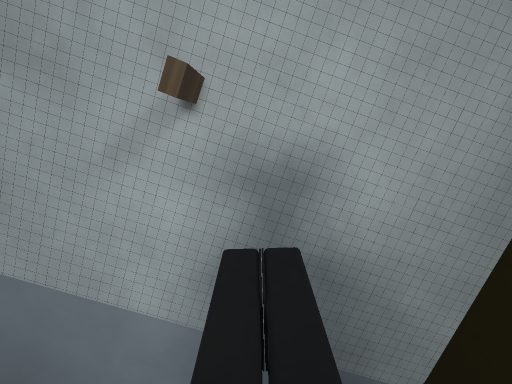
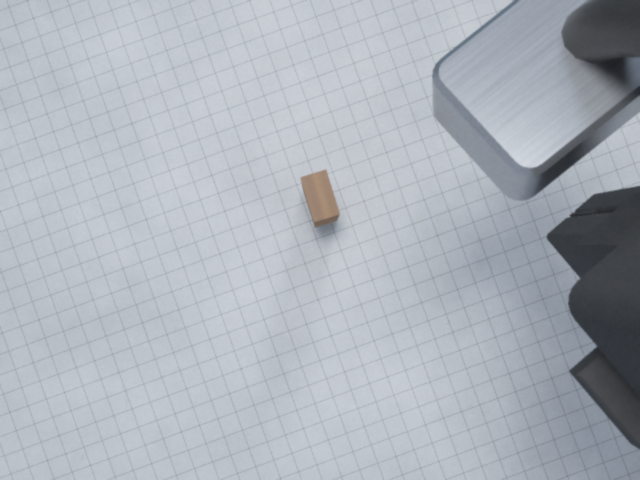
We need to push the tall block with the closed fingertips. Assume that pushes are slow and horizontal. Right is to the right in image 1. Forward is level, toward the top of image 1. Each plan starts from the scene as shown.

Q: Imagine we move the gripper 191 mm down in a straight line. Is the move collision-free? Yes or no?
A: No

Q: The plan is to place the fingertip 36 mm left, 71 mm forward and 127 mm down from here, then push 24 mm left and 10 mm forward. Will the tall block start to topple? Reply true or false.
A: true

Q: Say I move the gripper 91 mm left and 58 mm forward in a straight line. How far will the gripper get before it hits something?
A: All the way

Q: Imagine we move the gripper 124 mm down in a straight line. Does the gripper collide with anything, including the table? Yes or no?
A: No
